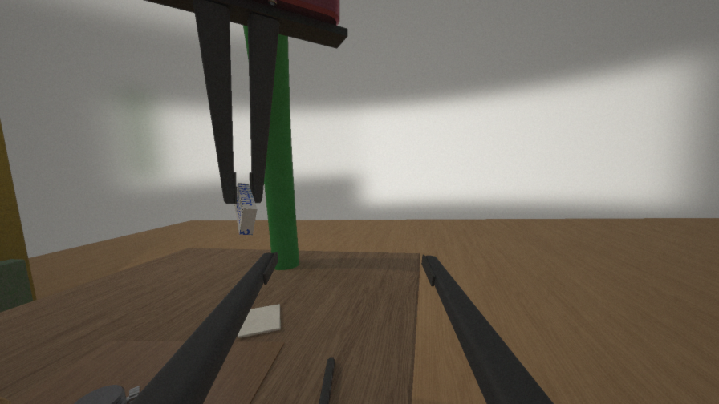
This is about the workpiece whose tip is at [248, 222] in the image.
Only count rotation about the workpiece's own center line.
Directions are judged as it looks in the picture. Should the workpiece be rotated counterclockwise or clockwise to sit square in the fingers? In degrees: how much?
Counterclockwise, 7°
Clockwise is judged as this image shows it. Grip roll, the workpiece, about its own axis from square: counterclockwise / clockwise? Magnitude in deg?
Clockwise, 7°
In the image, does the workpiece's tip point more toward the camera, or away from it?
Toward
